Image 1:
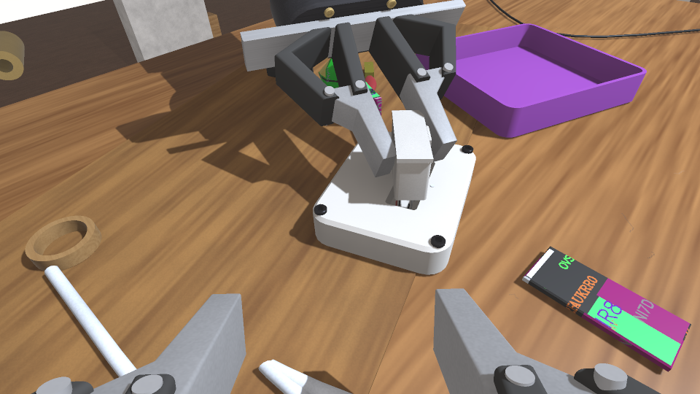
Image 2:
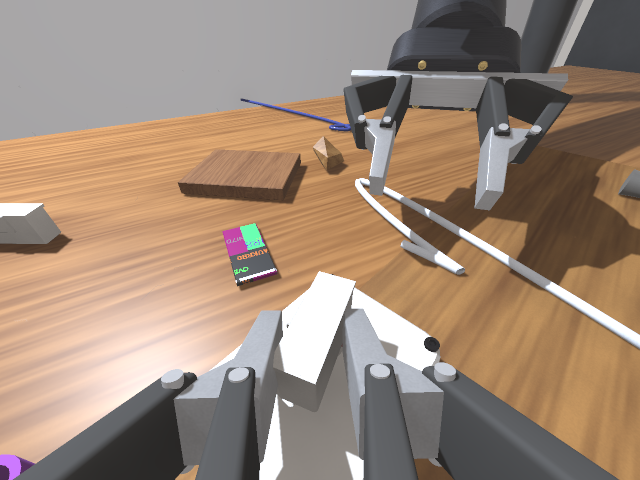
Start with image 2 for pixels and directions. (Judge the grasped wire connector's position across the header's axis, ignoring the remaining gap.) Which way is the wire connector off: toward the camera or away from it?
Toward the camera, 2 mm.
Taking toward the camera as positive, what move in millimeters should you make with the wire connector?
-2 mm
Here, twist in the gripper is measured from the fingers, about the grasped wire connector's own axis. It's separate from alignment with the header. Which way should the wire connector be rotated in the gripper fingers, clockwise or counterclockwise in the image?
Counterclockwise
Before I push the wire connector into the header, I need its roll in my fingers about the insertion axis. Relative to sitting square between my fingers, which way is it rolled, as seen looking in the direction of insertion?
Clockwise
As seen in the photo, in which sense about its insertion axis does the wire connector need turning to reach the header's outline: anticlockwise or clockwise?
clockwise
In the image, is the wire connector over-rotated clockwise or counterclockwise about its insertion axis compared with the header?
counterclockwise
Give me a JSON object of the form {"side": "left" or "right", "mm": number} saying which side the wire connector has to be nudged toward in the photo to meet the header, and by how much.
{"side": "left", "mm": 2}
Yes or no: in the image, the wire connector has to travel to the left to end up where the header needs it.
Yes
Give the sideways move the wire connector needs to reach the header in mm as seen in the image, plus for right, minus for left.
-2 mm
